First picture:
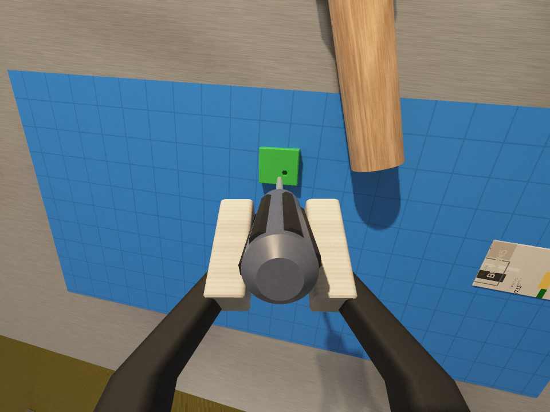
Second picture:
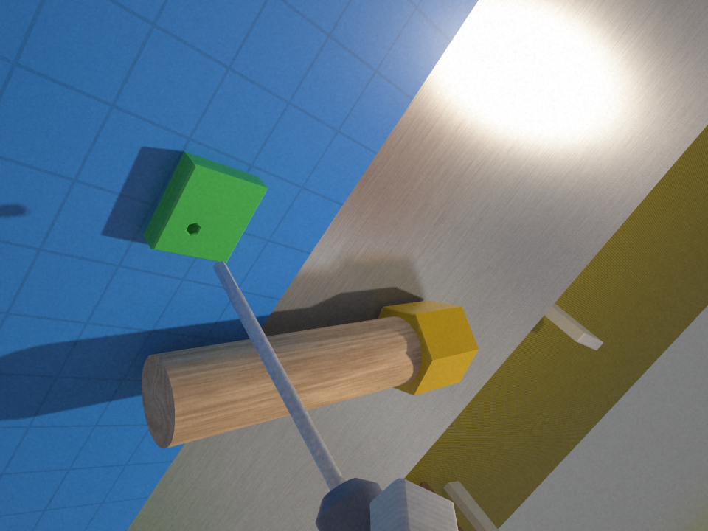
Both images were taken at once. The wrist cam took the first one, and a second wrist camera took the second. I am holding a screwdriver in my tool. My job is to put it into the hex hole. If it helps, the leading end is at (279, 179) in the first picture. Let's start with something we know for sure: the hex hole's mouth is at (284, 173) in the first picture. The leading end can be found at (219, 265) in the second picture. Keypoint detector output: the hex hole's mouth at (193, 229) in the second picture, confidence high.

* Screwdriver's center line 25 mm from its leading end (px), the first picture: (279, 186)
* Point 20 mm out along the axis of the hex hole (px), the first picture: (279, 179)
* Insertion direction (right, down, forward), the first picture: [0.19, -0.33, 0.93]
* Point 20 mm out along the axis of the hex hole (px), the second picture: (221, 270)
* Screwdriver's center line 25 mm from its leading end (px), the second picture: (259, 339)
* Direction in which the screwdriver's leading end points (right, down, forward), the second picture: [-0.50, -0.70, 0.50]
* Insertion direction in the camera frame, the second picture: [-0.54, -0.57, 0.62]
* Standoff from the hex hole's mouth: 18 mm
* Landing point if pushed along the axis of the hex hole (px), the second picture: (193, 227)
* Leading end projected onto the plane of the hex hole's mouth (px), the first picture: (283, 173)
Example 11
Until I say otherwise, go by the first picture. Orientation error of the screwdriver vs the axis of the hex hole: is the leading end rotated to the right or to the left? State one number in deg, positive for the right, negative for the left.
-9
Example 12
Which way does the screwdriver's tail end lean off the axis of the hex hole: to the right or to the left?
Right
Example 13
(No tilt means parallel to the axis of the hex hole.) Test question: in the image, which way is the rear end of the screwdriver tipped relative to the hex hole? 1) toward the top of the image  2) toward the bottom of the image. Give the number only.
1
